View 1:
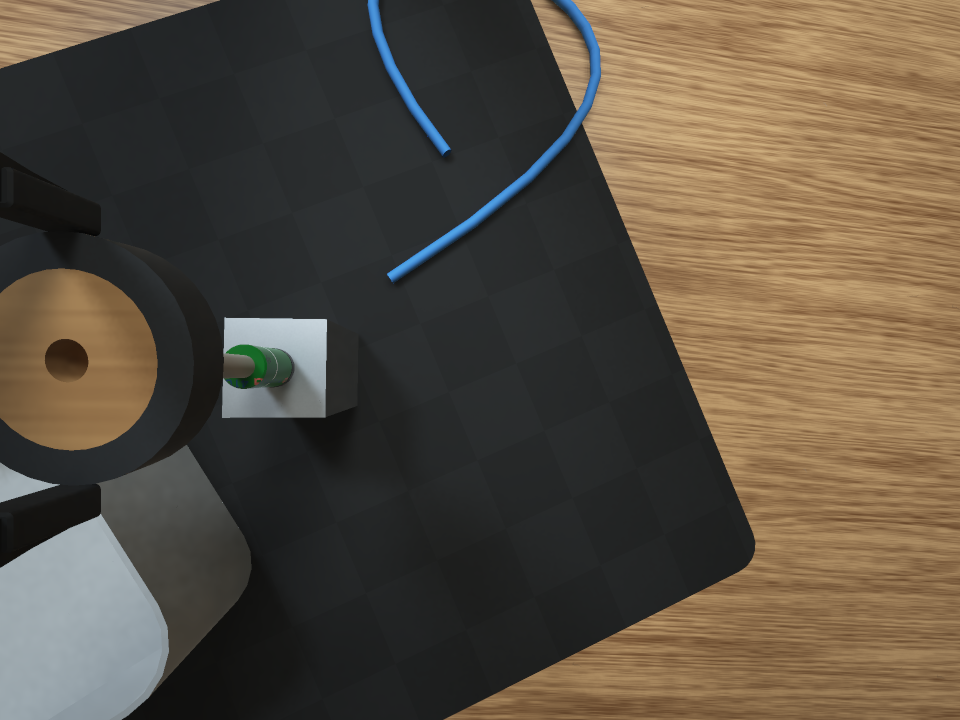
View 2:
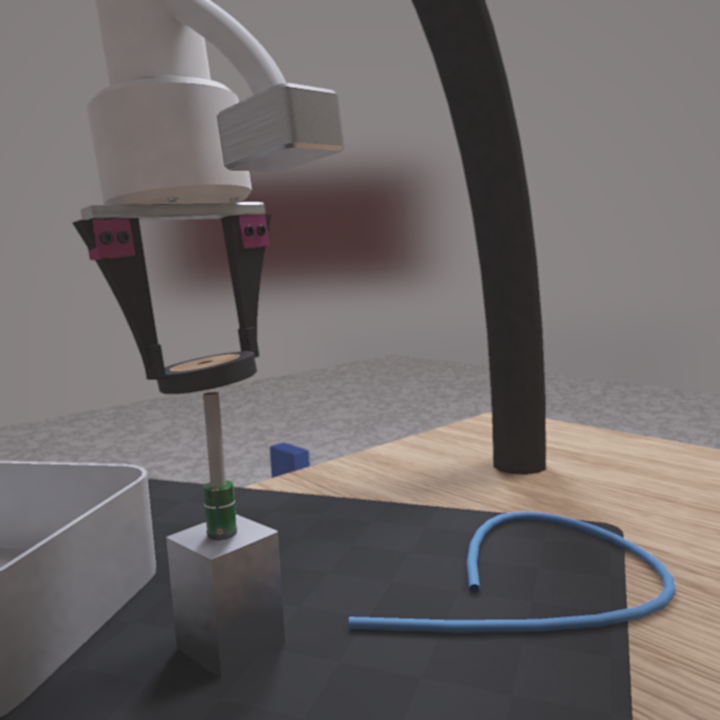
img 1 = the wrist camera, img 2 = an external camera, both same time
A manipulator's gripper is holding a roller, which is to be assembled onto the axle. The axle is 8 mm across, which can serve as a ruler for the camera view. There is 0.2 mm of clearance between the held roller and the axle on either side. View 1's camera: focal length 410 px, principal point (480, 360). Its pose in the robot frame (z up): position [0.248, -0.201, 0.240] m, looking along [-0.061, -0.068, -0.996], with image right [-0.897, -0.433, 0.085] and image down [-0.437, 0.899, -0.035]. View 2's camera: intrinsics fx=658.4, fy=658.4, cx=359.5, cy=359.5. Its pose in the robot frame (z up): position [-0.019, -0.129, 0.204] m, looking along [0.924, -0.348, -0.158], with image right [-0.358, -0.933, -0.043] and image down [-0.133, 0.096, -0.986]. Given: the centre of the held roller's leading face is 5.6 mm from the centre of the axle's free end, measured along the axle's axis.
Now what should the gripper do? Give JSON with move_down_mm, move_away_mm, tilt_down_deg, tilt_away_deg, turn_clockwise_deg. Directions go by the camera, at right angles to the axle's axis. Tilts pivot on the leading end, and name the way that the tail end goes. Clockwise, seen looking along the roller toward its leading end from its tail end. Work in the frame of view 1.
{"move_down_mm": 0.8, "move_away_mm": -1.9, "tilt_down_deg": -6, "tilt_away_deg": -5, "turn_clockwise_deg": 0}
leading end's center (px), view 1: (113, 357)
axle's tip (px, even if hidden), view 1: (141, 362)
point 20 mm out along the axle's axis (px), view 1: (61, 359)
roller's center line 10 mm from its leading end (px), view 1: (67, 360)
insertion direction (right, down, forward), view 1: [-0.08, 0.04, 1.00]
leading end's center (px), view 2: (209, 381)
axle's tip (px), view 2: (210, 393)
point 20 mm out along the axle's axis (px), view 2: (207, 354)
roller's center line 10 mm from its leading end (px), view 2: (205, 362)
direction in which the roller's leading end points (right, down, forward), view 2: [0.17, 0.97, 0.17]
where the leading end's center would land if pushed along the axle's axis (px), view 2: (210, 392)
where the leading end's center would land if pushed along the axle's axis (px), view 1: (132, 358)
